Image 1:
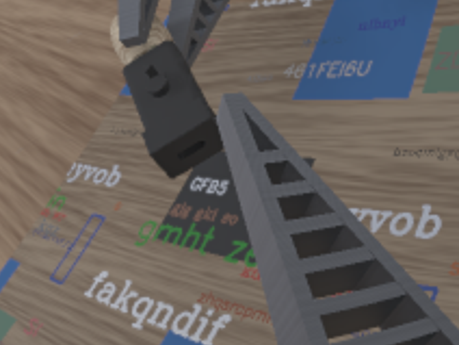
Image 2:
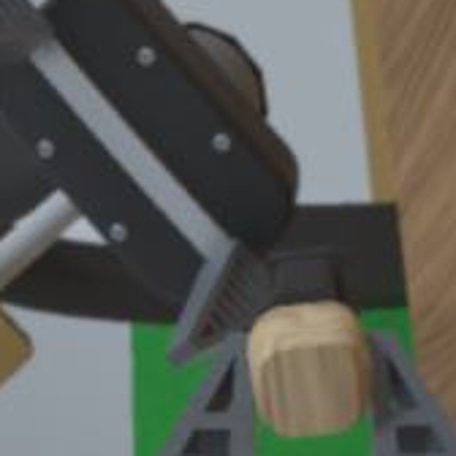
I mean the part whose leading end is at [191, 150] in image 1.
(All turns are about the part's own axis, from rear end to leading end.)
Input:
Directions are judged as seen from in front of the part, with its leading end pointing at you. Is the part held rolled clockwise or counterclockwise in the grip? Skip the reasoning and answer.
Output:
Clockwise
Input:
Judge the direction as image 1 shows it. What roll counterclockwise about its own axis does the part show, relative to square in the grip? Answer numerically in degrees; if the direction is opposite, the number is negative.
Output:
-6
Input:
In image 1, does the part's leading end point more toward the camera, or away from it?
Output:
Toward
